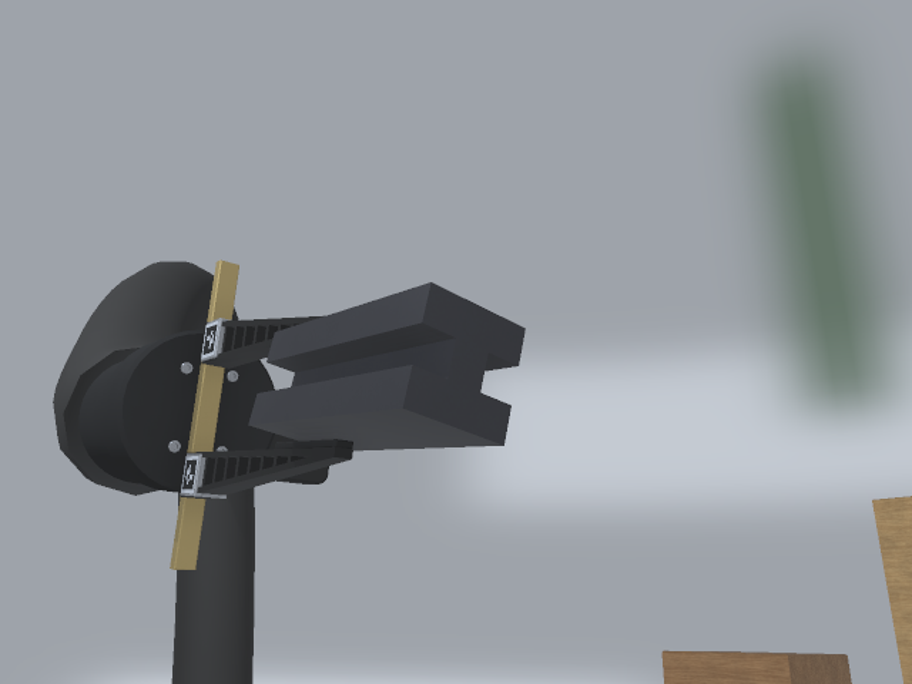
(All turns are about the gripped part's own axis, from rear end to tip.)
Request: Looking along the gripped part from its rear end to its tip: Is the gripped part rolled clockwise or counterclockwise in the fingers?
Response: Counterclockwise

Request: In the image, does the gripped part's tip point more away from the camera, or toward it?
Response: Toward
